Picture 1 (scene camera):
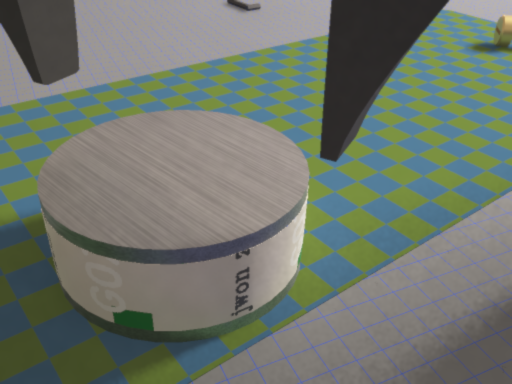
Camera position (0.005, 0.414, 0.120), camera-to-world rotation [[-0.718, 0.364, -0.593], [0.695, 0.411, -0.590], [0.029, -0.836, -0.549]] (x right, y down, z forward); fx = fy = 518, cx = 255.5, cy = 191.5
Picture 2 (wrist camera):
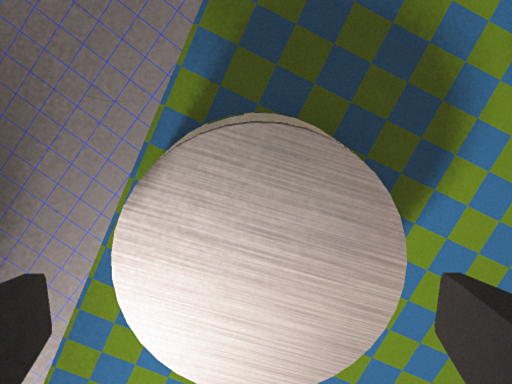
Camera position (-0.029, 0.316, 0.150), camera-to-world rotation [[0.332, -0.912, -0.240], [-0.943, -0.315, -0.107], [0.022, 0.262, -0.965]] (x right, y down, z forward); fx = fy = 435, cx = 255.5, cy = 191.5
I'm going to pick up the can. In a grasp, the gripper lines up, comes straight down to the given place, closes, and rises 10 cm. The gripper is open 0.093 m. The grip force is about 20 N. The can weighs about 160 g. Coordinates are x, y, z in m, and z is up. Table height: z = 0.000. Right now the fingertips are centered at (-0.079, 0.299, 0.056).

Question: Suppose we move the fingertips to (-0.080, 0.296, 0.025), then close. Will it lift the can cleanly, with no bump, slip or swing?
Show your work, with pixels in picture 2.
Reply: Open fingertips: (103, 259) and (403, 259)
Their height above the table: 0.025 m
Way in: clear.
The fingers overlap it by 0.010 m from their tips.
Width at the pads: 0.084 m
Once gripped, the pads press on it head-on.
Weight: about 160 g
Center of mass: (258, 247), 0.001 m horizontally from the middle of where it's gripped
The pads can hold that.
Answer: Yes

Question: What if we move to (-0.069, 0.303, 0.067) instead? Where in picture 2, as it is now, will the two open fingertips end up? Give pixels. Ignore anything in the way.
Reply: (19, 285) and (462, 284)

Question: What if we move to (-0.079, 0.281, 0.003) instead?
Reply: (165, 242) and (420, 242)
